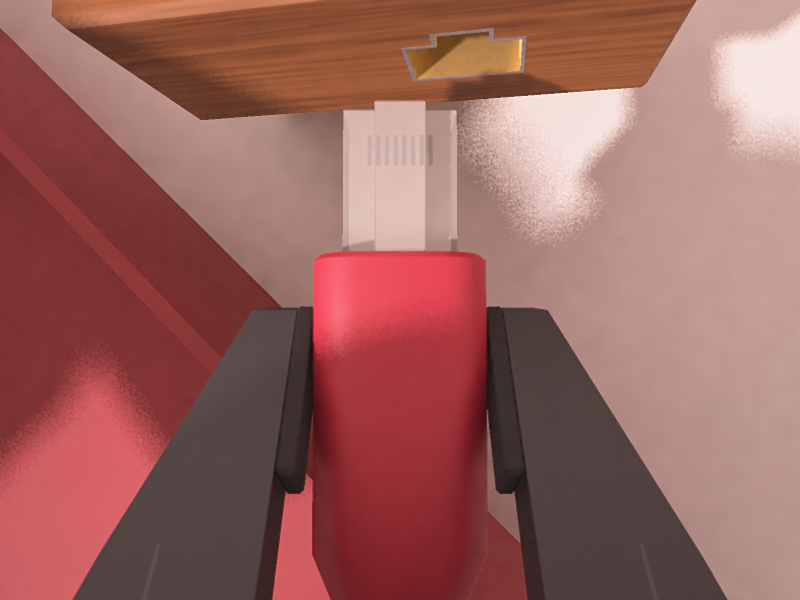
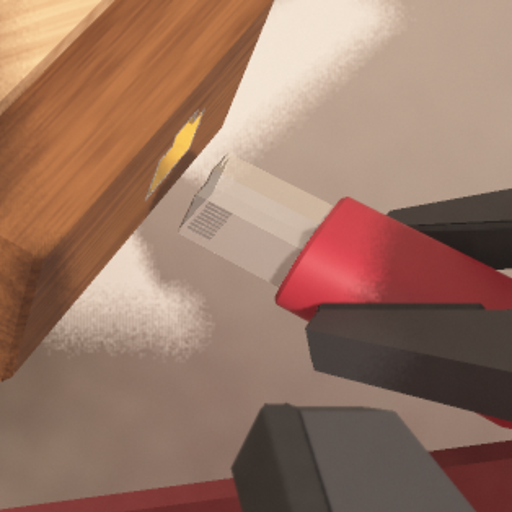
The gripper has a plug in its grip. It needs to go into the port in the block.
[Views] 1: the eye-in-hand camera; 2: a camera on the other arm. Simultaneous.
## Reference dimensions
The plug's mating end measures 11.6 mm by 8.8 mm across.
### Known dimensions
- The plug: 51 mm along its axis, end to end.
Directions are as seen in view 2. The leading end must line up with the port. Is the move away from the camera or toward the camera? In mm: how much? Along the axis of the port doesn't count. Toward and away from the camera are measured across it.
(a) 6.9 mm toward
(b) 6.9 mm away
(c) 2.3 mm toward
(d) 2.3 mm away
b
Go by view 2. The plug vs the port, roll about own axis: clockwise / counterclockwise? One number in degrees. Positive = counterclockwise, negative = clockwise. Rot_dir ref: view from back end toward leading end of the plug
-11
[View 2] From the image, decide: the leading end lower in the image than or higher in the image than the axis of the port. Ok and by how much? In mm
Lower, 2.8 mm
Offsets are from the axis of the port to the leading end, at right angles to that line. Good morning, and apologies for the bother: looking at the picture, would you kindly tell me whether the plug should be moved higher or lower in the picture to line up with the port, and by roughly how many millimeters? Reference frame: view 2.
Higher, by 2.8 mm
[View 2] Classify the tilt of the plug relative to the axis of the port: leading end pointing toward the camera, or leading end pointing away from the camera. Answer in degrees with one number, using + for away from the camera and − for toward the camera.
0
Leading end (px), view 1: (400,119)
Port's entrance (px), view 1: (465,60)
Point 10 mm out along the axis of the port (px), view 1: (465,148)
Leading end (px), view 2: (204,193)
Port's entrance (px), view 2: (174,154)
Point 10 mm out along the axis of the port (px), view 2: (239,187)
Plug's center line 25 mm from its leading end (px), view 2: (381,286)
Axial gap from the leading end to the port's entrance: 7.3 mm
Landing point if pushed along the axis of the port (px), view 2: (155,168)
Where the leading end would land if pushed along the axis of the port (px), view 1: (400,54)
